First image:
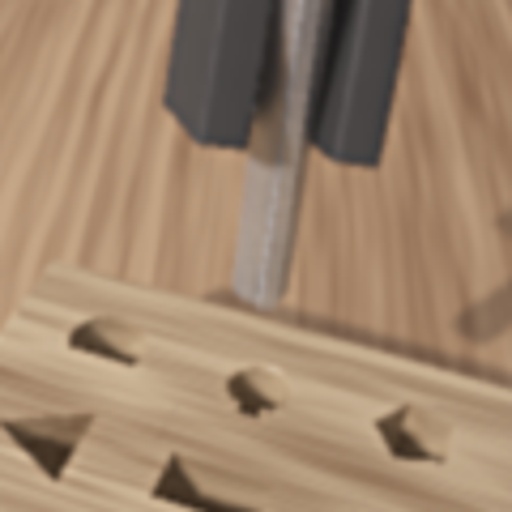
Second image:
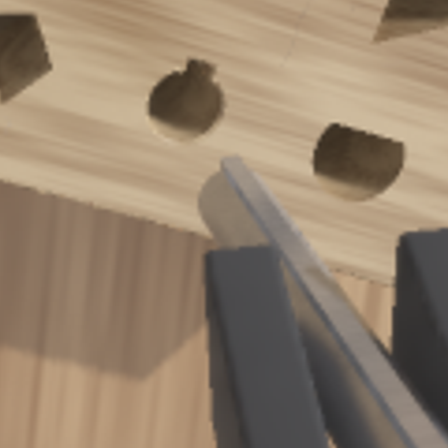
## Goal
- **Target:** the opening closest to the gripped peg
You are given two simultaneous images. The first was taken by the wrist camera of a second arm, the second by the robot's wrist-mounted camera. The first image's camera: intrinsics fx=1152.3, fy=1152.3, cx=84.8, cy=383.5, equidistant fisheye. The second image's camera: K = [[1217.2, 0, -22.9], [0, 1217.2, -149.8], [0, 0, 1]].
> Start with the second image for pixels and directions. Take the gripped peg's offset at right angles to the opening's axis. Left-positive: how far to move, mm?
1.3 mm

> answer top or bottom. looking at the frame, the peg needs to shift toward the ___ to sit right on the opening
top

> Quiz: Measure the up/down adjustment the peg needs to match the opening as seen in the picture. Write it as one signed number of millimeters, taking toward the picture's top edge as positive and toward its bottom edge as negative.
+4.4 mm

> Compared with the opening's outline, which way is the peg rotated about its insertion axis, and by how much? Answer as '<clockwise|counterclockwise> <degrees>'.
counterclockwise 26.1

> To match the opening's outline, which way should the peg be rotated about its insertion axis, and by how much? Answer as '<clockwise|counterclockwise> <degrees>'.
clockwise 26.1

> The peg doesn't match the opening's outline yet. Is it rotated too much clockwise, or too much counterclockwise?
It's rotated too much counterclockwise.
